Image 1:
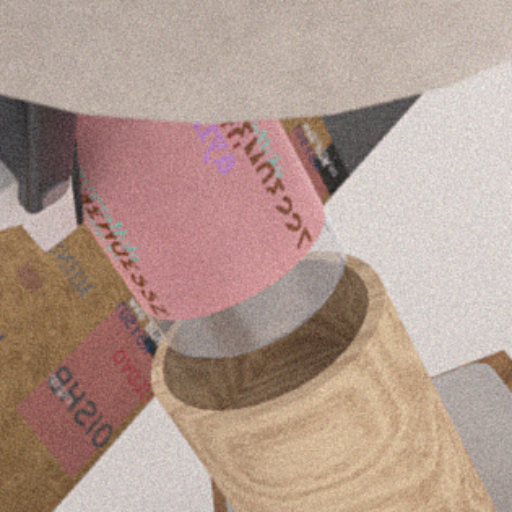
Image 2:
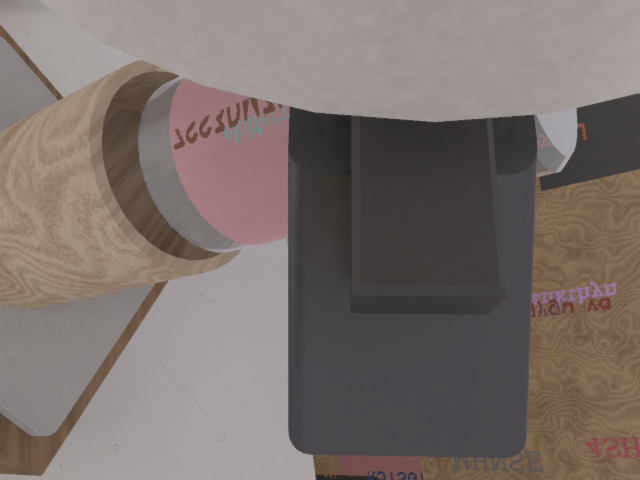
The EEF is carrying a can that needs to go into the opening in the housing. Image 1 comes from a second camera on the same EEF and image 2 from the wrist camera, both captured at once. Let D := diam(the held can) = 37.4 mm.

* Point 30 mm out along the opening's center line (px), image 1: [183, 202]
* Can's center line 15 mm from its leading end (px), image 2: [257, 148]
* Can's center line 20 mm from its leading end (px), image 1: [202, 211]
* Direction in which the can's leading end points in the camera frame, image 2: [-0.81, 0.19, 0.56]
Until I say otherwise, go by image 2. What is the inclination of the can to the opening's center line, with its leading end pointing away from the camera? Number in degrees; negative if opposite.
0
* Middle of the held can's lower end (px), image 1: [252, 295]
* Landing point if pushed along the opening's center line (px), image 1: [267, 320]
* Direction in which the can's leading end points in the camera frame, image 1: [0.53, 0.78, 0.32]
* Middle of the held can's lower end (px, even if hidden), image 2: [204, 167]
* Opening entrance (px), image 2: [185, 165]
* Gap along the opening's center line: 6.5 mm
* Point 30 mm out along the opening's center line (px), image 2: [291, 126]
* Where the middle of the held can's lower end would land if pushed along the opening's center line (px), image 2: [183, 174]
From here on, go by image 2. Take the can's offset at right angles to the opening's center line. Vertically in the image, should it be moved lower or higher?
Higher
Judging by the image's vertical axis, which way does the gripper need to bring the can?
Up
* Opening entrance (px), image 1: [258, 328]
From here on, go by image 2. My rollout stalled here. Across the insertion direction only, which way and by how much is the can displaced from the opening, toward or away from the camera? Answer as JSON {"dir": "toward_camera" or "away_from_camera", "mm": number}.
{"dir": "toward_camera", "mm": 1.6}
